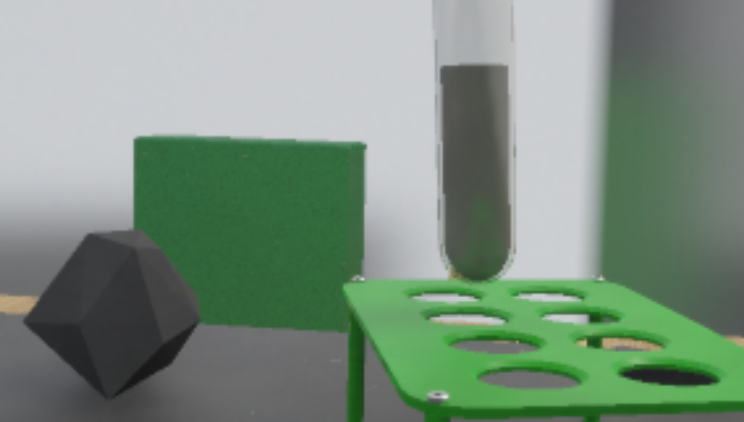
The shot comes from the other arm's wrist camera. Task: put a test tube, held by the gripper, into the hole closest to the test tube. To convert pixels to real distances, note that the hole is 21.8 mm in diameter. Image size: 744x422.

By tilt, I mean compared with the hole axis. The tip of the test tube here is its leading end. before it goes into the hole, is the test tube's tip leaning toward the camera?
no
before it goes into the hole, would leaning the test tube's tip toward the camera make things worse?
no
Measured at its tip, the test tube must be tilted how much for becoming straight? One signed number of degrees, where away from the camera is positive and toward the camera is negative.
-5.6°
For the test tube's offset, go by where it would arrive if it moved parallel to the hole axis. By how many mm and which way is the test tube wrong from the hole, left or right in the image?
2.5 mm right
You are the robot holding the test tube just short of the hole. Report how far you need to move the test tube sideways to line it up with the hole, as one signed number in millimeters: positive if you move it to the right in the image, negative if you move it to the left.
-2.5 mm
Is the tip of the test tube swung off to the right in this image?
Yes.
